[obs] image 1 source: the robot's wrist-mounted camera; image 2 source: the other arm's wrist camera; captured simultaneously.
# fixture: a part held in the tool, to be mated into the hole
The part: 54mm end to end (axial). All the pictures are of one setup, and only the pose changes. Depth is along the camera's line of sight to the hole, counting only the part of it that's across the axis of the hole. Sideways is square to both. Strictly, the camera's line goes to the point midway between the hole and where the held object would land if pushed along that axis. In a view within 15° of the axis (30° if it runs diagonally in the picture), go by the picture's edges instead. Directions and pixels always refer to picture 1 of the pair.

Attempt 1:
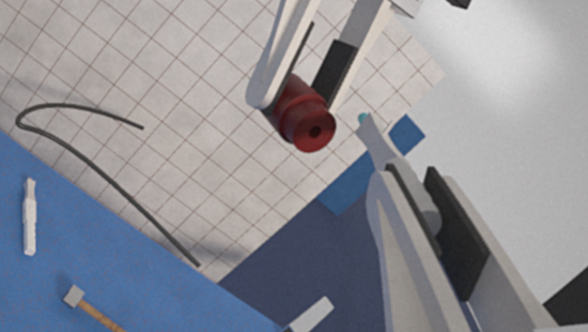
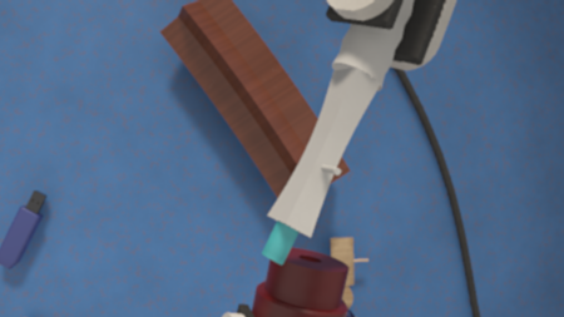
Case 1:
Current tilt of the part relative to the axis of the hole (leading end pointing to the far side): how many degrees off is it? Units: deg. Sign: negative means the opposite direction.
17.8
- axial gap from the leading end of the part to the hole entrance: 1.7 mm

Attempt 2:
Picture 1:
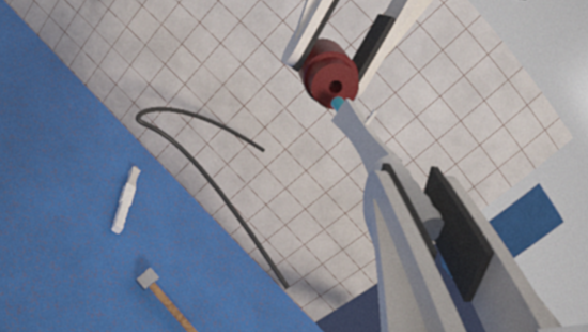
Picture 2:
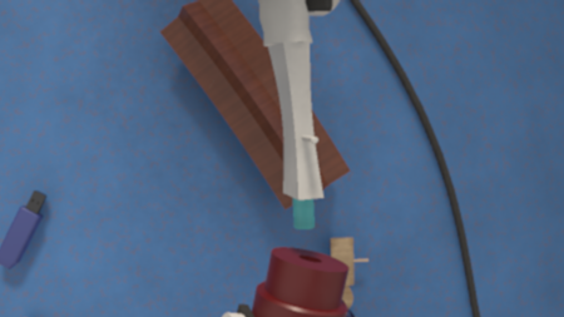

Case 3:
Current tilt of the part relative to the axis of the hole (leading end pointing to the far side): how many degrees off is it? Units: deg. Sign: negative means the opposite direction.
-12.1

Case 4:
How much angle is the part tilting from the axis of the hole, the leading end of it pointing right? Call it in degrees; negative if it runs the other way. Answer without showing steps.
-5.2
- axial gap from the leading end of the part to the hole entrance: 5.0 mm

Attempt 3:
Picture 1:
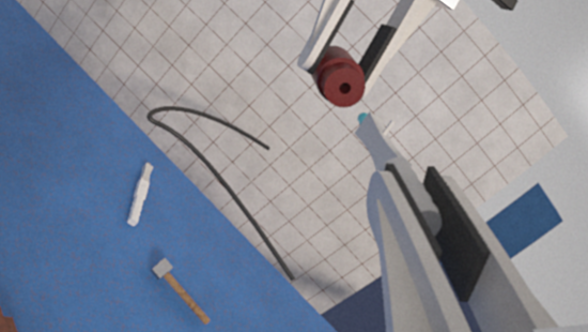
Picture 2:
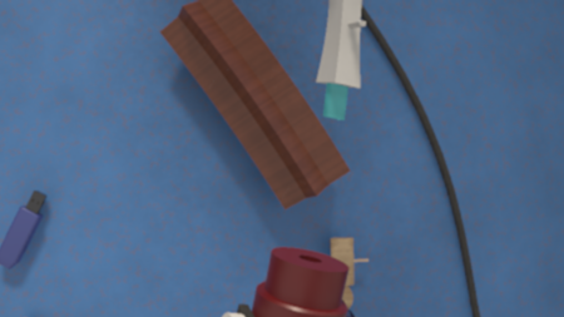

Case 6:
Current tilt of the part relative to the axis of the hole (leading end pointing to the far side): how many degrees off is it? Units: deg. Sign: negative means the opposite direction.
0.0

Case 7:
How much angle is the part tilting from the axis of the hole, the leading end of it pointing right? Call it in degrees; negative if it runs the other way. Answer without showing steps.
0.0
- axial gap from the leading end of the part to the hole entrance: 25.2 mm

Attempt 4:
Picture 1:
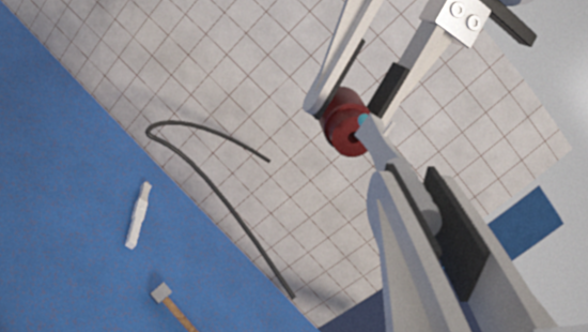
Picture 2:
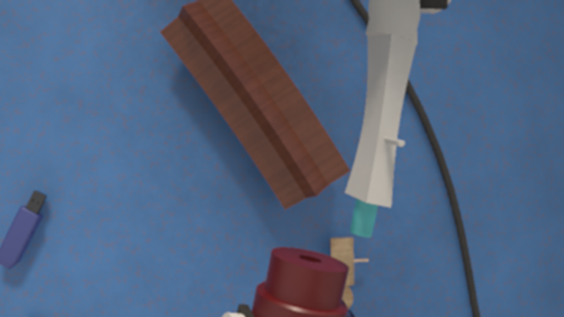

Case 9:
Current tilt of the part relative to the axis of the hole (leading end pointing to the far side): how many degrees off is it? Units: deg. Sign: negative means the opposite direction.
0.8
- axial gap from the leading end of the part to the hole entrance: 7.3 mm

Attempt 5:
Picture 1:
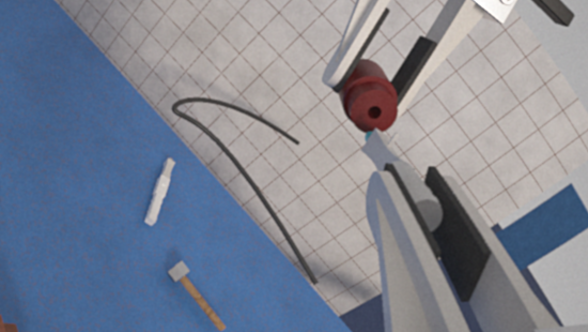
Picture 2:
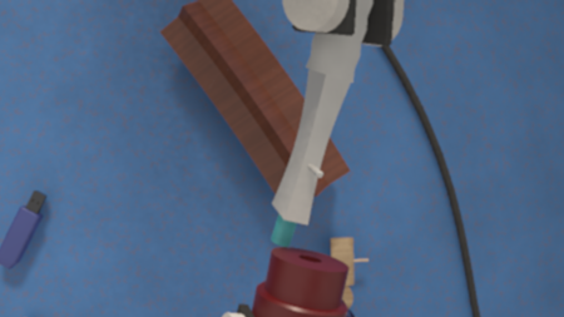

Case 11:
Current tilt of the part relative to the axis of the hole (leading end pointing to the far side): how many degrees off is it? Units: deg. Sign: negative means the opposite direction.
9.2

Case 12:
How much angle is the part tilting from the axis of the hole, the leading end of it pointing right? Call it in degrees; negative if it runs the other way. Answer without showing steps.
-5.9
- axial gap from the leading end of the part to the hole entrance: 0.7 mm
